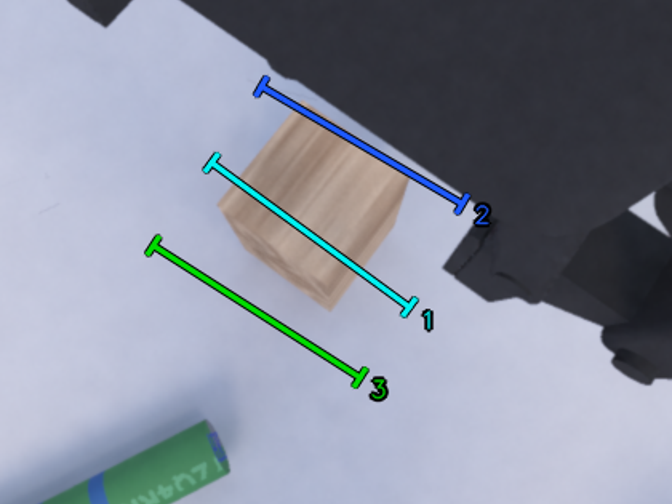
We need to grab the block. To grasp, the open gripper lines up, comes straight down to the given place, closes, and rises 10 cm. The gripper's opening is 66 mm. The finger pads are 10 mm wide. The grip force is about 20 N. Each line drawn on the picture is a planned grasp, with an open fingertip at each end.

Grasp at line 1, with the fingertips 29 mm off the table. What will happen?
It's held firmly, and lifts cleanly.
